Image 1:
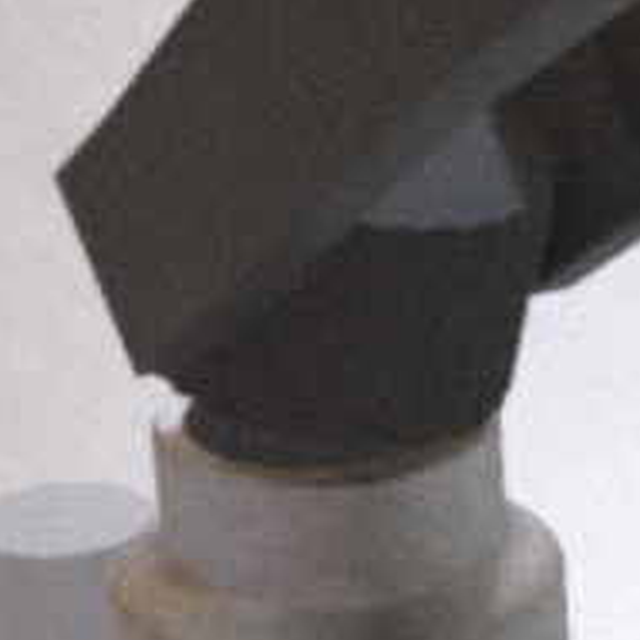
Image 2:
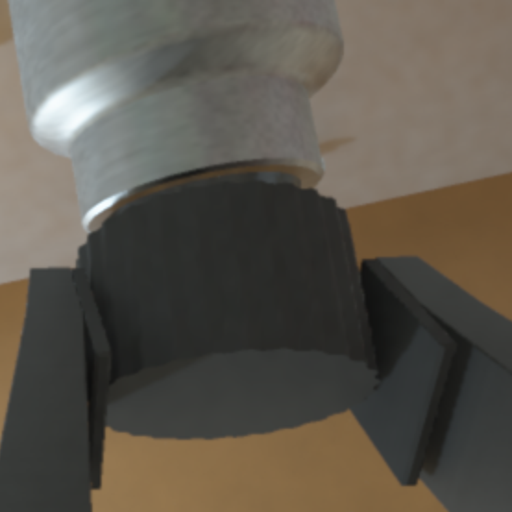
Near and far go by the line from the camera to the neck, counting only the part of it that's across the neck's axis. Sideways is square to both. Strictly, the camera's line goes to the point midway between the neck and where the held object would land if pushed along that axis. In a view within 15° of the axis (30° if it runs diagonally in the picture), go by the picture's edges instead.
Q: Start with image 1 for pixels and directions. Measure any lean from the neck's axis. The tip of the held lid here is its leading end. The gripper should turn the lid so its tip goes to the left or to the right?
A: So the tip goes to the right.
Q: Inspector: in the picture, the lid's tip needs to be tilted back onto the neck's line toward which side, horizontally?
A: Right
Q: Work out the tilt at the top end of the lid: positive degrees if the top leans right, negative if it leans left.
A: +13°
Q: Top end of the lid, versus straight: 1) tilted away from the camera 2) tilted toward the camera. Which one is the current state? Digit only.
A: 2
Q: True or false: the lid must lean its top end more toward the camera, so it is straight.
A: False
